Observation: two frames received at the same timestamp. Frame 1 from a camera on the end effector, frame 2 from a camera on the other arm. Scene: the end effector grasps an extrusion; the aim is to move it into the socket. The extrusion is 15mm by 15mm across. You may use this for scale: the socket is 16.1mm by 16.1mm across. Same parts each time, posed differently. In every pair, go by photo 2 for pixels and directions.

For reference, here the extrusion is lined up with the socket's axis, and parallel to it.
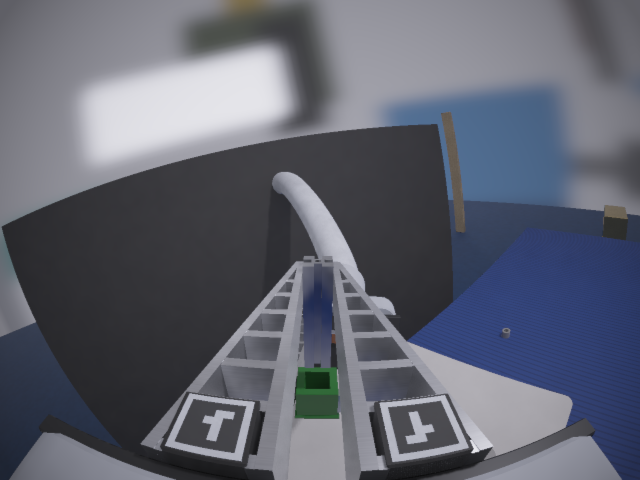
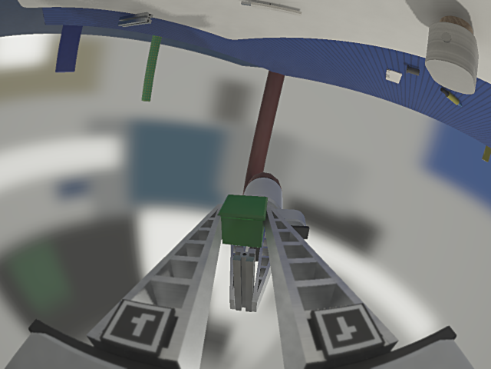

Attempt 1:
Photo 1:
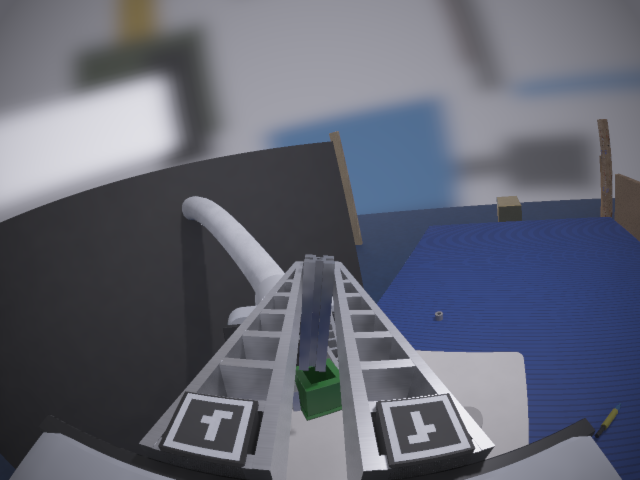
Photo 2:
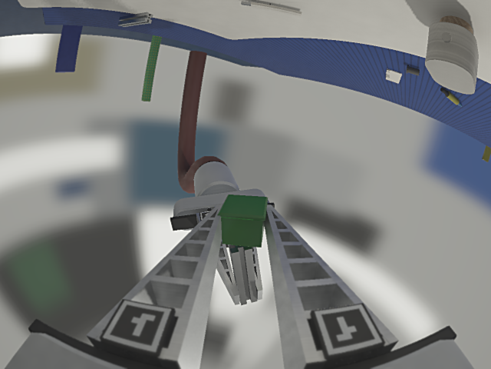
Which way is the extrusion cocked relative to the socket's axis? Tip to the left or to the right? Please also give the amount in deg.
left, 5°

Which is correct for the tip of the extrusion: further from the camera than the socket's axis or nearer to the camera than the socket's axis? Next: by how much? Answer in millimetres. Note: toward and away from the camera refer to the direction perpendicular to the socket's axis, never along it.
further, 1 mm

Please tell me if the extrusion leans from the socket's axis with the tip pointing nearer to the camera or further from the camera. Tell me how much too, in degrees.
nearer, 2°

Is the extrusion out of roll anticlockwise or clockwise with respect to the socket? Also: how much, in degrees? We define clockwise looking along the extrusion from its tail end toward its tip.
clockwise, 23°

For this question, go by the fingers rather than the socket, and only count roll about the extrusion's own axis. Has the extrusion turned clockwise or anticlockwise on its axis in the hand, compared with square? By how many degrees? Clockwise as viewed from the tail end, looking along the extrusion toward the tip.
0°
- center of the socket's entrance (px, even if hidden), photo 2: (244,235)
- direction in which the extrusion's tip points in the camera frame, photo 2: [-0.09, -0.91, -0.40]

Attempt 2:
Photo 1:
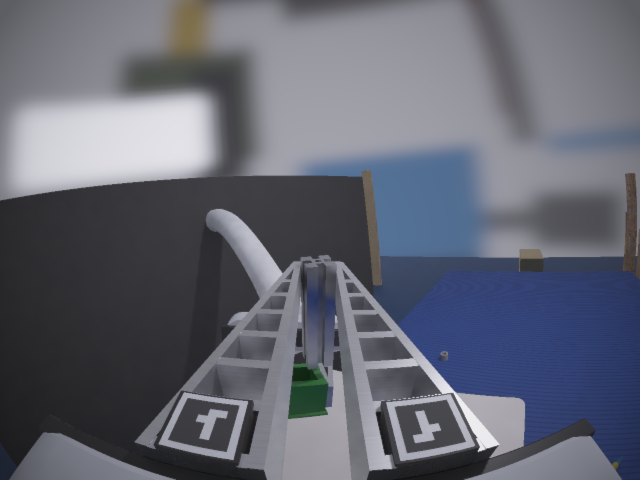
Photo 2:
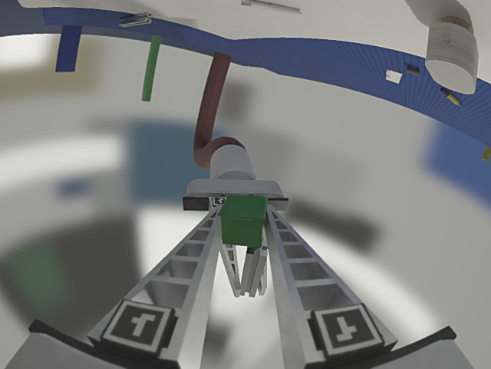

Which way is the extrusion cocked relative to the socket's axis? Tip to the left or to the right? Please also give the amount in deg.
right, 7°

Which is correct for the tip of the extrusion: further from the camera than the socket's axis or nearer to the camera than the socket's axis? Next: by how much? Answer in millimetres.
nearer, 2 mm

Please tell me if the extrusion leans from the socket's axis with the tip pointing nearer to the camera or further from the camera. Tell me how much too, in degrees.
nearer, 12°

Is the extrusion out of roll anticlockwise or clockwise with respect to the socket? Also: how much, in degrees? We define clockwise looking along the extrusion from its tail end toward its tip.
clockwise, 1°

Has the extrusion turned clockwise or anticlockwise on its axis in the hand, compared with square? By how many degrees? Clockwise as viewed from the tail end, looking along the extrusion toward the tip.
anticlockwise, 15°
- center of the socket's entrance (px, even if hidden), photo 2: (244,235)
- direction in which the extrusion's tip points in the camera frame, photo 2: [0.11, -0.83, -0.55]

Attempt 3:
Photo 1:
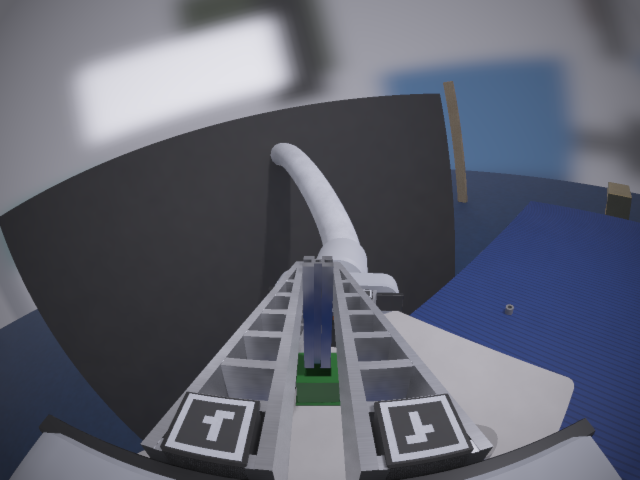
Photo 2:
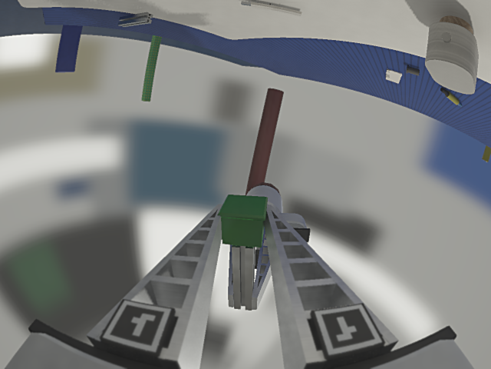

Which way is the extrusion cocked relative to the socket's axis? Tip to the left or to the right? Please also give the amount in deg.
0°

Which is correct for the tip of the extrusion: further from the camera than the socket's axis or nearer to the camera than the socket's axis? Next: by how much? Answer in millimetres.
0 mm

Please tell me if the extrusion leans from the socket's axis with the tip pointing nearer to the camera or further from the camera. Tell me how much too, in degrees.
further, 6°

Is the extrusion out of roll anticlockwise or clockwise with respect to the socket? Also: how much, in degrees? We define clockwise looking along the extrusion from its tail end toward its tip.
0°

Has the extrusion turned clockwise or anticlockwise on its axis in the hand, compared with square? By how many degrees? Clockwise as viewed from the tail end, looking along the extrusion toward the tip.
0°
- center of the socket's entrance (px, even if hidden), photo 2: (244,235)
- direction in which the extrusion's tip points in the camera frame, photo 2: [0.00, -0.96, -0.27]

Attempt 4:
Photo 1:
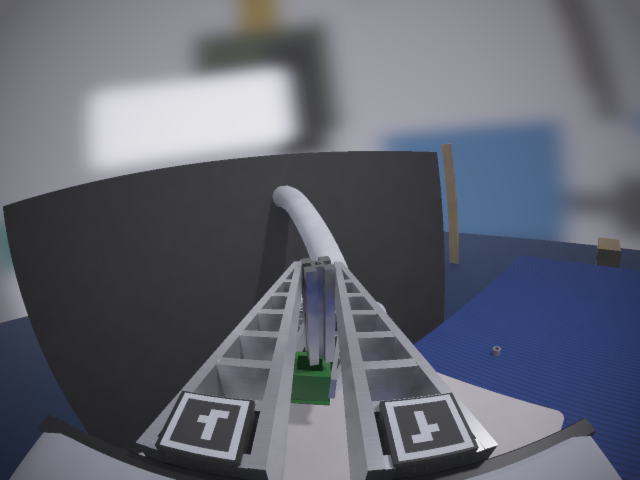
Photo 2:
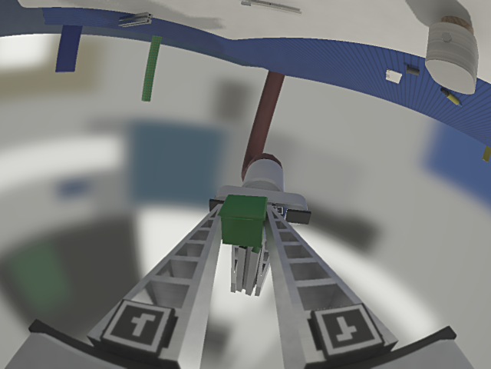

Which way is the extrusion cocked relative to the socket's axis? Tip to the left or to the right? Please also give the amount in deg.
right, 4°

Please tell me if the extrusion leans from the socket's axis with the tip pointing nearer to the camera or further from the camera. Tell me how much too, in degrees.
nearer, 11°

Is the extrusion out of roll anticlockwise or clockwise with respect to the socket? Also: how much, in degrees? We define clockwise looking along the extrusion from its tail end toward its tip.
anticlockwise, 13°

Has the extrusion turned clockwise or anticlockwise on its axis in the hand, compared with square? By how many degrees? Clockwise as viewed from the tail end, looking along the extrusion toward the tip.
anticlockwise, 13°
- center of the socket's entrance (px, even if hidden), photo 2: (244,235)
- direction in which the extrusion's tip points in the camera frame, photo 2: [0.07, -0.83, -0.55]
